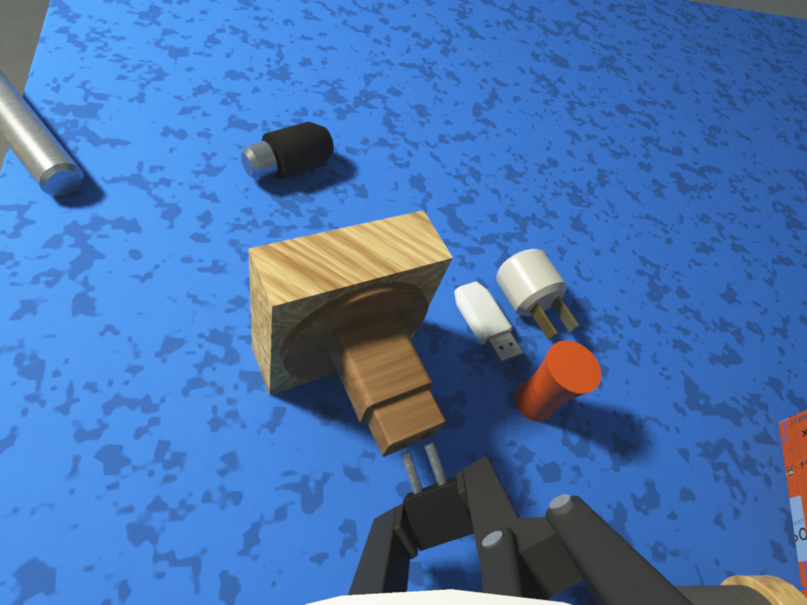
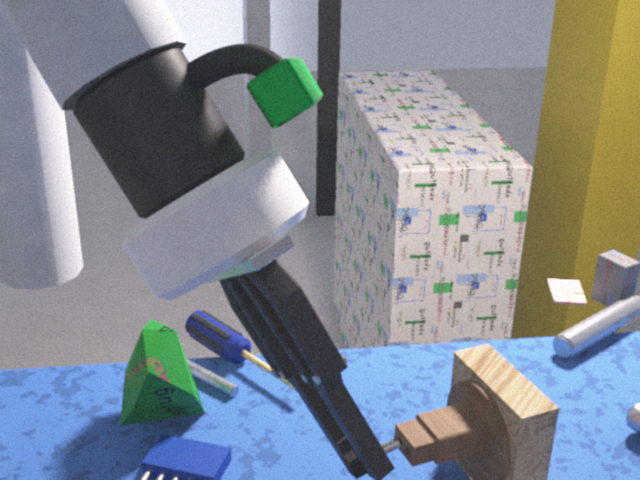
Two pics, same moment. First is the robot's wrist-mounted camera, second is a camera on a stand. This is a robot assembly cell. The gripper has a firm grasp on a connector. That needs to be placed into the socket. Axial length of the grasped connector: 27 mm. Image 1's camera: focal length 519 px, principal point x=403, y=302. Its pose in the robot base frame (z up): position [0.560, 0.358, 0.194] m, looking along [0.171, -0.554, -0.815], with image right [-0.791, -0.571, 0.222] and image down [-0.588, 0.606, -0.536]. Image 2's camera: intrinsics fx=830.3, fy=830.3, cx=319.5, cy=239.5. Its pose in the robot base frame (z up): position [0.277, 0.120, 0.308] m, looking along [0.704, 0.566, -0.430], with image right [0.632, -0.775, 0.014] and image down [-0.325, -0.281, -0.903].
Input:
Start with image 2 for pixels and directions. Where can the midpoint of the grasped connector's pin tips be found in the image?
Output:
x=396, y=442
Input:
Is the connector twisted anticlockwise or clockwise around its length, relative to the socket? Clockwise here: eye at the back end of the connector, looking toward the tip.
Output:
anticlockwise
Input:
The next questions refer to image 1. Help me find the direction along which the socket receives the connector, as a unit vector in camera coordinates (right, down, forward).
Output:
[-0.43, -0.80, 0.41]
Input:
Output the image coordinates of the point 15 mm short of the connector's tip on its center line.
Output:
x=434, y=497
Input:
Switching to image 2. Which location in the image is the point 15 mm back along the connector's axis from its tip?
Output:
x=370, y=456
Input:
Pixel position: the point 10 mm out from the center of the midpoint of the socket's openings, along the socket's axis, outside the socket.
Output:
x=385, y=450
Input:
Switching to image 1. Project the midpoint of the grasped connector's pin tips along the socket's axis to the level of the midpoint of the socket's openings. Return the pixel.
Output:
x=412, y=439
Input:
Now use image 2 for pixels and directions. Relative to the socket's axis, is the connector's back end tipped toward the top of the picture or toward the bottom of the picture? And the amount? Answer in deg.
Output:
11 deg down
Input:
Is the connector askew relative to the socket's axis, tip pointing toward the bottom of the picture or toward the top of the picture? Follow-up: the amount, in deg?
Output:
11 deg up
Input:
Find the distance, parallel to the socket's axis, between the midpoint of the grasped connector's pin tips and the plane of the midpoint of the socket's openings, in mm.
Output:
3.1 mm
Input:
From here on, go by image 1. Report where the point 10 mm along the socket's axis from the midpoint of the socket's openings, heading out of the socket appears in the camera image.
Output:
x=429, y=470
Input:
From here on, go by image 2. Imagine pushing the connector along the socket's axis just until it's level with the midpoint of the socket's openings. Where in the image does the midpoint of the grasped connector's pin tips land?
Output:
x=402, y=441
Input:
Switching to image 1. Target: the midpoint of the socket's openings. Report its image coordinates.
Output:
x=414, y=440
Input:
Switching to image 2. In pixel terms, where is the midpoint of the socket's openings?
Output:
x=403, y=445
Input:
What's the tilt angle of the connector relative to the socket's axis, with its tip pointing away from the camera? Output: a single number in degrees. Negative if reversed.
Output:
-12
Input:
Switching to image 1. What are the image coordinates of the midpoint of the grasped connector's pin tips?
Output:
x=417, y=449
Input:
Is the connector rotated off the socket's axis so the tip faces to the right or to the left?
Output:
right
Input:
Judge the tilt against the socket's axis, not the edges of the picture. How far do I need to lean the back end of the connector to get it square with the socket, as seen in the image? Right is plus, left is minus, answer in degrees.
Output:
7°
